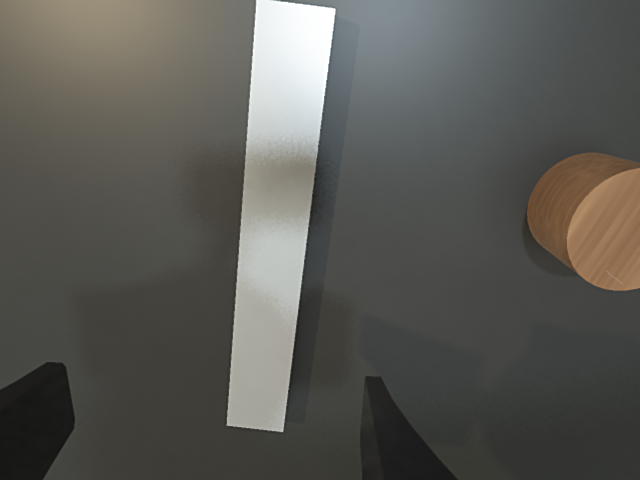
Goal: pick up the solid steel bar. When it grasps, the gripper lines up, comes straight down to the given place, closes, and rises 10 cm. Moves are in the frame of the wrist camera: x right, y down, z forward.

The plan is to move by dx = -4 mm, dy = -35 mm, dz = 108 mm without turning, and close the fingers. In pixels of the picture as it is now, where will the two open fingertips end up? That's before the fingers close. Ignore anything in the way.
[190, 239] and [332, 245]

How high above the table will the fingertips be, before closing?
6 mm

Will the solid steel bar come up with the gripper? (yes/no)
yes

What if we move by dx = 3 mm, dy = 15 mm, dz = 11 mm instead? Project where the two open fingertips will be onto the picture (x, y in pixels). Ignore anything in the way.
[107, 439] and [371, 451]

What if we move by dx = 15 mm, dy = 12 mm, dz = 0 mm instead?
[135, 447] and [427, 460]
